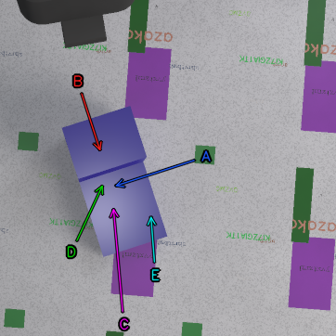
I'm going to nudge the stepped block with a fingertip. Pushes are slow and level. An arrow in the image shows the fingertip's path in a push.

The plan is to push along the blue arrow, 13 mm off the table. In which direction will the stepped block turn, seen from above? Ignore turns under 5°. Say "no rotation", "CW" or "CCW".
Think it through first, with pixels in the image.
The push goes from (194, 160) to (116, 185).
In the image, it goes mostly left.
The center of mass is at (110, 168).
The push's line passes below the center of mass.
Pushing left, below the center of mass, turns it clockwise.
Answer: CW
